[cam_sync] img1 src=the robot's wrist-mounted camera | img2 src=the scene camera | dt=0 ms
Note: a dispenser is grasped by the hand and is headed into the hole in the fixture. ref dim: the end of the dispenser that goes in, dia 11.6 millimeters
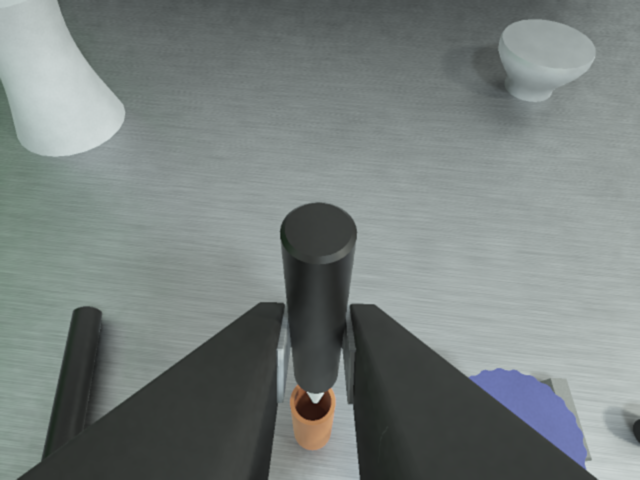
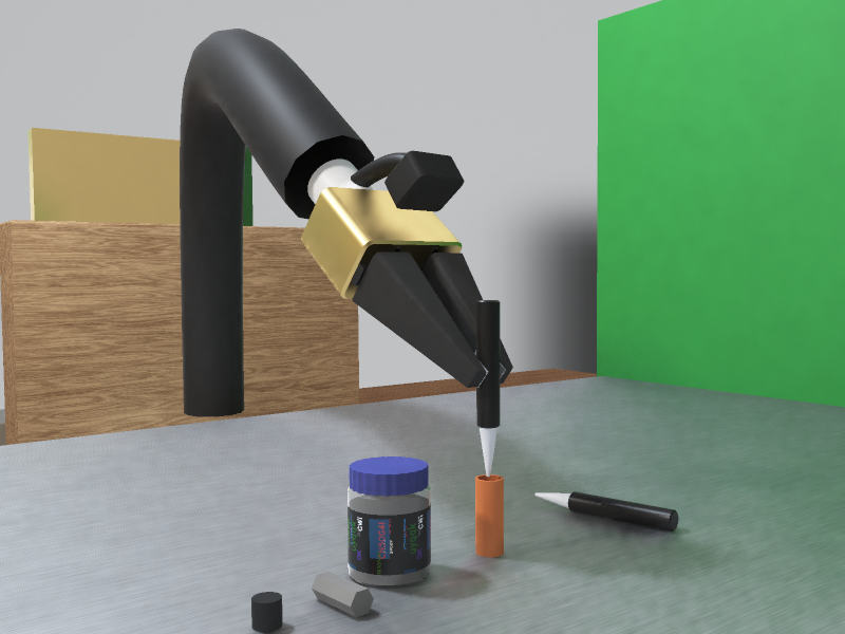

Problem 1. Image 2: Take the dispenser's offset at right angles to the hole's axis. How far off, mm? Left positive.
0.6 mm
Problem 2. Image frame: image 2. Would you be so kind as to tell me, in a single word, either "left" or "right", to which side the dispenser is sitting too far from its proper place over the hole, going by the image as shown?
left
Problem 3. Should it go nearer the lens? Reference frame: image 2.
No
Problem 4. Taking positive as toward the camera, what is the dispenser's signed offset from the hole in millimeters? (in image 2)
+0.8 mm
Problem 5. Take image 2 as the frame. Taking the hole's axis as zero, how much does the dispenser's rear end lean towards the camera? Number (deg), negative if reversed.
0
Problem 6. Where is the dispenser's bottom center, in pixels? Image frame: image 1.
(315, 400)
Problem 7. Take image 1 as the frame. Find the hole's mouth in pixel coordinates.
(312, 401)
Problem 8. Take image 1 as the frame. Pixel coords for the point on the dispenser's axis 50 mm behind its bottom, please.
(316, 350)
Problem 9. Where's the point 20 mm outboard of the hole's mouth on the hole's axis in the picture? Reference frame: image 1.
(312, 384)
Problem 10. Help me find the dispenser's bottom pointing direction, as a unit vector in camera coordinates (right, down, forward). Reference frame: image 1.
[-0.01, 0.58, 0.81]
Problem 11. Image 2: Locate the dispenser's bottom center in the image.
(488, 476)
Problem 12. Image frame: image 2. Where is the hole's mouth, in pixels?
(489, 477)
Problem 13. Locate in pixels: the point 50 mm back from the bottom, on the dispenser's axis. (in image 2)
(488, 396)
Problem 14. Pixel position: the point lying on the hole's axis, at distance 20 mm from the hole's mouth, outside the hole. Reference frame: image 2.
(489, 446)
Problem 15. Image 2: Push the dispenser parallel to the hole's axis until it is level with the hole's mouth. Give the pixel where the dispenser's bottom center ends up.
(488, 478)
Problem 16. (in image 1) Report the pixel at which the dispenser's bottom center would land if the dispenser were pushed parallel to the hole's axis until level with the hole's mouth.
(315, 401)
